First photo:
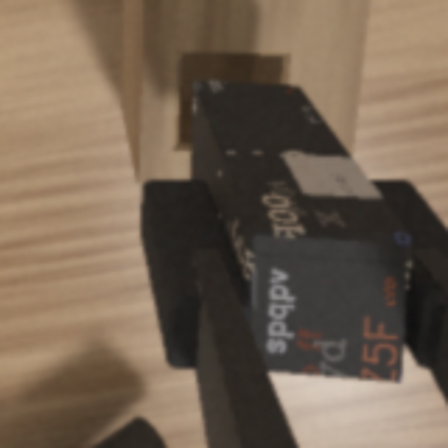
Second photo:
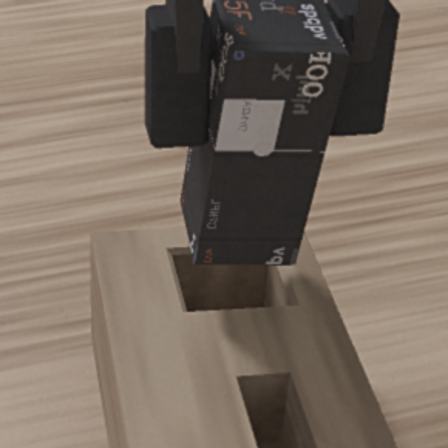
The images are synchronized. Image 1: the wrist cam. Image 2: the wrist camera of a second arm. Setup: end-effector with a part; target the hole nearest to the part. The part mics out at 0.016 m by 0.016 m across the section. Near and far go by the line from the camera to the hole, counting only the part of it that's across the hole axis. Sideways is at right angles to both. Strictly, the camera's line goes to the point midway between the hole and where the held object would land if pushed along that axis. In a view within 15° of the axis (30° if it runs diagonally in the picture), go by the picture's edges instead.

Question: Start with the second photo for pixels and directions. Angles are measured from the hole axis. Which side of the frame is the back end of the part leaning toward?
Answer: Right
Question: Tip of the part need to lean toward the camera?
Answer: Yes
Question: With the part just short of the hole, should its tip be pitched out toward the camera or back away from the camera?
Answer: Out toward the camera
